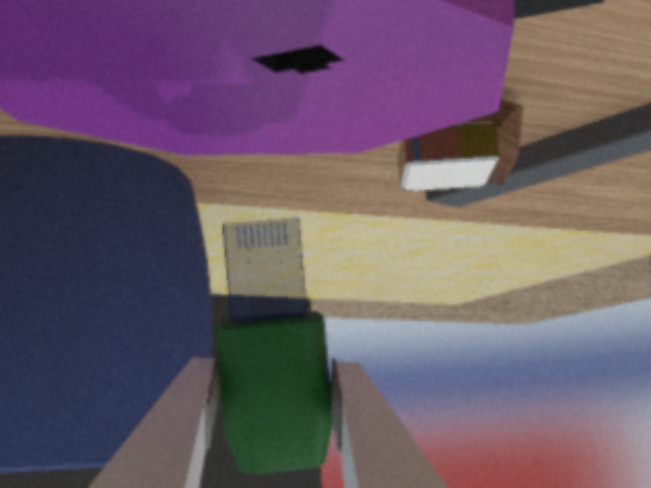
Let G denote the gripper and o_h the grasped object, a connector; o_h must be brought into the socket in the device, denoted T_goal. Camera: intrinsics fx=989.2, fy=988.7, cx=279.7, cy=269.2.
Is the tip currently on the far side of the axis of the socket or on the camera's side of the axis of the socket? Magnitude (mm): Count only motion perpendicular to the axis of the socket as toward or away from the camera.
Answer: far side, 6 mm
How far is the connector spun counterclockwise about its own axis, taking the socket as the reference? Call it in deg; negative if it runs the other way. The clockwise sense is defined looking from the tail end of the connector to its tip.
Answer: -32
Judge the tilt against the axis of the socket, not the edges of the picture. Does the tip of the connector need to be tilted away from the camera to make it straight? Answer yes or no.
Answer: yes
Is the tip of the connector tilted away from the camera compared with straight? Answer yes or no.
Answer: no
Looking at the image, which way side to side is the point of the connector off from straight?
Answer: Left
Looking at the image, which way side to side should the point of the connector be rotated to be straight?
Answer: Right
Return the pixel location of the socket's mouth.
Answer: [297, 59]
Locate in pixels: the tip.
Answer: [260, 220]
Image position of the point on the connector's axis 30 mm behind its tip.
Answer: [277, 413]
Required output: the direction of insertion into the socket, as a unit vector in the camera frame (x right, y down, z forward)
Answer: [0.03, -0.99, 0.15]
